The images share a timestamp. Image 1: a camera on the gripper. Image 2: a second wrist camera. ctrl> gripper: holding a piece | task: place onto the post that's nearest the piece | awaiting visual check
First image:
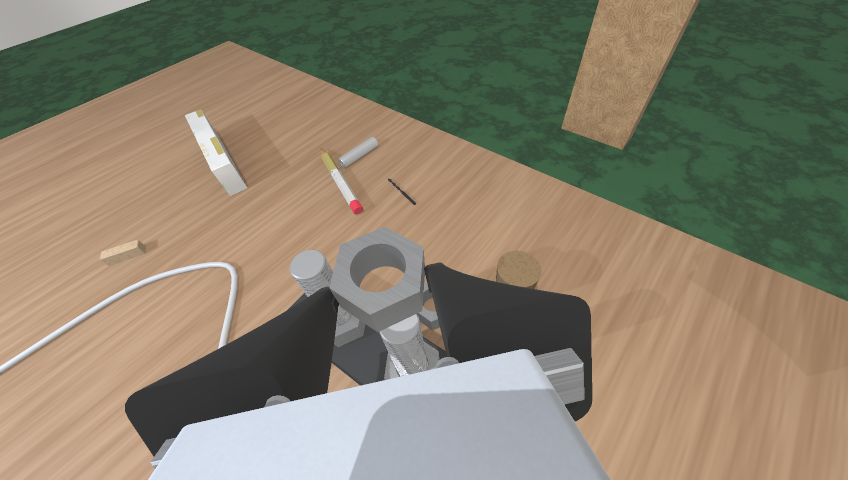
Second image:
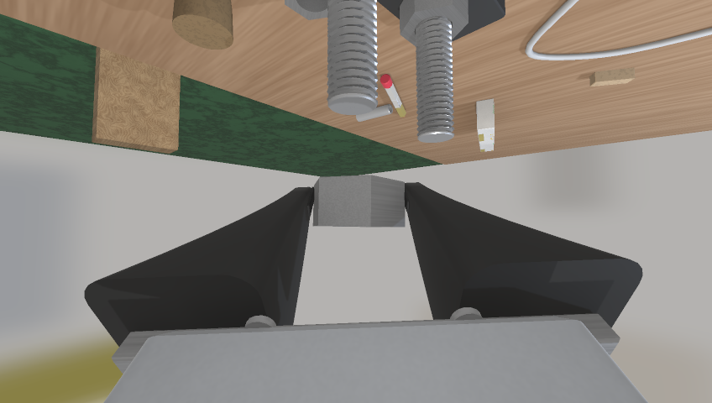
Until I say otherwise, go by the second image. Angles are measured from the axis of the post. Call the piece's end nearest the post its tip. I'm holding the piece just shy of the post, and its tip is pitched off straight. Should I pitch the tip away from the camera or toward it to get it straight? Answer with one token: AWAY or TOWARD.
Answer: TOWARD
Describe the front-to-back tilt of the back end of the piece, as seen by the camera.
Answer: Leaning toward the camera
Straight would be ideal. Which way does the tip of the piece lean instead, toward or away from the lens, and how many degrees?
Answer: Away from the lens, 2°
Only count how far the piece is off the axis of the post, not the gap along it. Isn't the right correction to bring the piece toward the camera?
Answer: Yes
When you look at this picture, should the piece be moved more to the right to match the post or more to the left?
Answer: left
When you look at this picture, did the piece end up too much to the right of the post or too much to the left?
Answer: right
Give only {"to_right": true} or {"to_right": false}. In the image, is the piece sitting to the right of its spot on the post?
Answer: {"to_right": true}
